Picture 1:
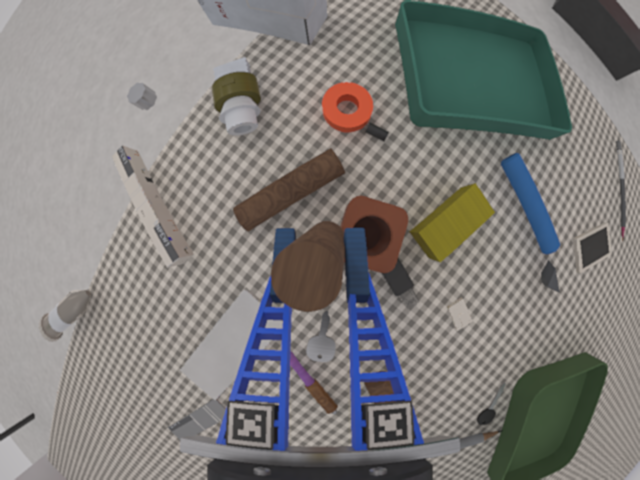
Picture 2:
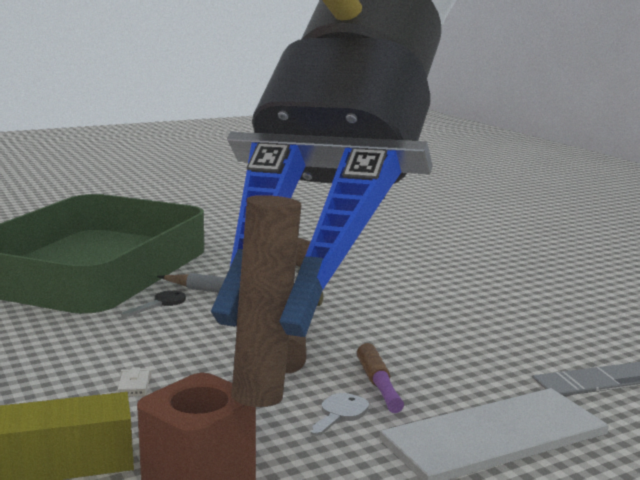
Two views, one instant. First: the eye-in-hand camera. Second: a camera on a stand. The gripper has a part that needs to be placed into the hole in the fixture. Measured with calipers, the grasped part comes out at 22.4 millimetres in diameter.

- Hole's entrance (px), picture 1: (371, 236)
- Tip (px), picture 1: (326, 239)
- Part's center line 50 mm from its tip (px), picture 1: (318, 255)
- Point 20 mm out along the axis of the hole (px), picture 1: (376, 237)
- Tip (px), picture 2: (257, 395)
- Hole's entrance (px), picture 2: (199, 398)
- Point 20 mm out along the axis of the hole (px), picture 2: (198, 357)
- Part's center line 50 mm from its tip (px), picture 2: (266, 285)
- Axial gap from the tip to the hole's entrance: 6.8 mm
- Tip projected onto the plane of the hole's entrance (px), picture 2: (257, 409)
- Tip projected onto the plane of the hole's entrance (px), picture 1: (327, 238)
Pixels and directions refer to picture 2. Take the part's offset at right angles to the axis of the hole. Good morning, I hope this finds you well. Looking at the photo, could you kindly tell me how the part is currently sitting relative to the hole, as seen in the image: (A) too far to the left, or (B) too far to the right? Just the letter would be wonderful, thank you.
B
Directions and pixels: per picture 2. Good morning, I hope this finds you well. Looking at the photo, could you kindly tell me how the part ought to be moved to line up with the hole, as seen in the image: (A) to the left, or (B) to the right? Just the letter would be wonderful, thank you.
A
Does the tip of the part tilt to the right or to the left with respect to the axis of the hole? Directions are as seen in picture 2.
Left
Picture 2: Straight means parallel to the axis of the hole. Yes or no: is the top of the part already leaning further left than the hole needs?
no
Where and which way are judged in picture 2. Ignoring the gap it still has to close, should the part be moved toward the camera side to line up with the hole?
No
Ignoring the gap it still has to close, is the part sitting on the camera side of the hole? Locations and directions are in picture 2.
Yes
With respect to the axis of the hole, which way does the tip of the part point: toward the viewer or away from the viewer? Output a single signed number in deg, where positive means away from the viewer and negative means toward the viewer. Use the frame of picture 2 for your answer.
-2.8
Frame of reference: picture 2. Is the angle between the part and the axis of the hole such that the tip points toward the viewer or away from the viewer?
Toward
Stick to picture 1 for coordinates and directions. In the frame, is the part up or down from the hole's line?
It's down from the line in the frame.
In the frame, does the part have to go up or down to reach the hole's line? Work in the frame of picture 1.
It has to go up in the frame.
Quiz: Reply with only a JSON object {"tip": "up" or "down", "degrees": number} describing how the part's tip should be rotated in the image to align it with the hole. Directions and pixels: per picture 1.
{"tip": "down", "degrees": 4.9}
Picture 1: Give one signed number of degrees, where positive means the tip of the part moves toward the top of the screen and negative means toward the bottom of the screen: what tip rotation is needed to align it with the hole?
-4.9
